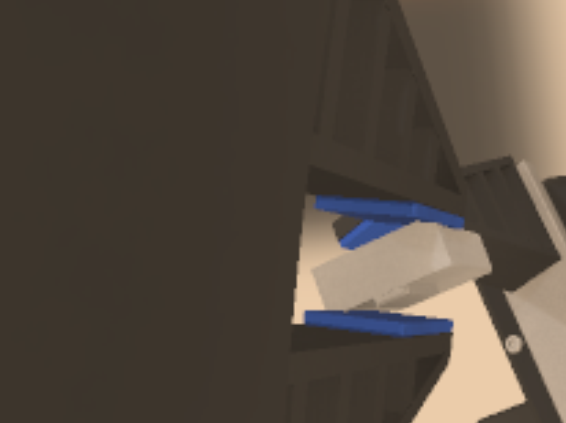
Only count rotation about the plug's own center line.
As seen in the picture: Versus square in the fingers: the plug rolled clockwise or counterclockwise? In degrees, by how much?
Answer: counterclockwise, 28 deg
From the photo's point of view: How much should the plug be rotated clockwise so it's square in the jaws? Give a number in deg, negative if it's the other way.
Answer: 28
